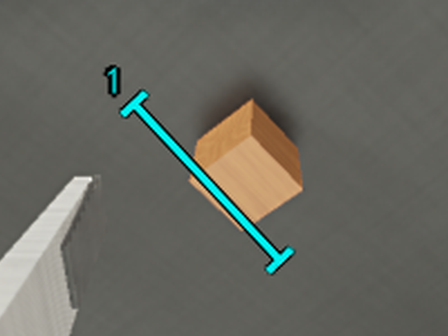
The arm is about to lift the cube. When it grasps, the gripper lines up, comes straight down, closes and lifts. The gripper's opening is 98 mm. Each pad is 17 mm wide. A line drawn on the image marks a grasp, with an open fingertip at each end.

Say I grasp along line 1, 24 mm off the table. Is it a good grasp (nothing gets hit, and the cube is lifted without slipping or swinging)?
Yes.
